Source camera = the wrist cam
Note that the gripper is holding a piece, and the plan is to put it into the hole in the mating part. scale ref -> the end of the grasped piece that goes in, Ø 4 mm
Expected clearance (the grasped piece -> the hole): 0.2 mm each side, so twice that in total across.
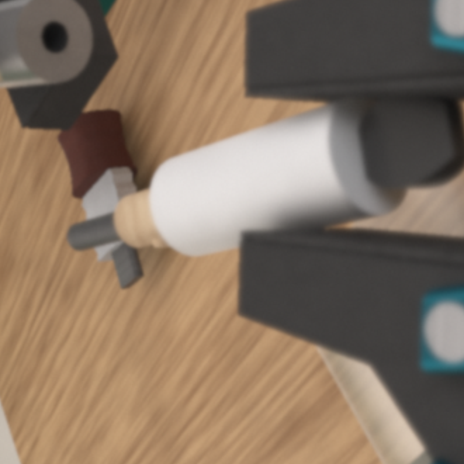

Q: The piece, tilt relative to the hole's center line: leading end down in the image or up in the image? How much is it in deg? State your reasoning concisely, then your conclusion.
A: Leading end at (78, 237)
50 mm back along its center line: (367, 155)
If it were straight, that would be at (362, 278)
The difference has a component of 120.8 px up in the image
At about 10.23 px/mm, that's 120.8 / 10.23 = 11.8 mm
Its rear end leans asin(11.8 / 50) = 14° that way, so its leading end points down in the image
So: 14° down
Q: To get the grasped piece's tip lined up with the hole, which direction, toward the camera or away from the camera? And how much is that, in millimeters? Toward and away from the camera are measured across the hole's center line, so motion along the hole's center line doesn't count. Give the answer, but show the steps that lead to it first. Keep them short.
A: Leading end at (78, 237), hole at (54, 37)
Gap along the axis ≈ 1.4 mm
Pushed straight in, it lands at (72, 236)
Its miss has a component of 16.3 px away from the camera
Scale that way ≈ 6.12 px/mm
Offset = 16.3 / 6.12 = 2.7 mm
So: 2.7 mm toward
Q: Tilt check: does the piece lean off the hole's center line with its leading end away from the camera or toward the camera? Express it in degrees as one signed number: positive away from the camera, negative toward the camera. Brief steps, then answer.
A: If it were straight, the piece would be seen about 34° from end-on
It's seen about 36° from end-on
Its rear end leans 36 - 34 = 2° away from the camera, so its leading end points toward the camera
So: -2
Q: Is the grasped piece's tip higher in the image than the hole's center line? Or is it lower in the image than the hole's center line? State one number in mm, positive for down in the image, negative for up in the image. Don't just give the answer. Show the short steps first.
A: Leading end at (78, 237), hole at (54, 37)
Gap along the axis ≈ 1.4 mm
Pushed straight in, it lands at (72, 236)
Its miss has a component of 199.5 px down in the image
Scale that way ≈ 7.27 px/mm
Offset = 199.5 / 7.27 = 27.4 mm
So: 27.4
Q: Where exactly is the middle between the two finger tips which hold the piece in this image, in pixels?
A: (302, 165)
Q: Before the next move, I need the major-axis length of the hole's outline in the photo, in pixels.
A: 33
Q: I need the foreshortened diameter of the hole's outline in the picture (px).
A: 27
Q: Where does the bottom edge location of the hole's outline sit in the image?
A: (55, 53)
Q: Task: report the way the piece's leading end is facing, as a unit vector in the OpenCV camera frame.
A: [-0.56, 0.21, 0.80]
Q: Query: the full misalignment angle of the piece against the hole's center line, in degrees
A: 14
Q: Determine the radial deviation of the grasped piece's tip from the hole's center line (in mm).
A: 27.6
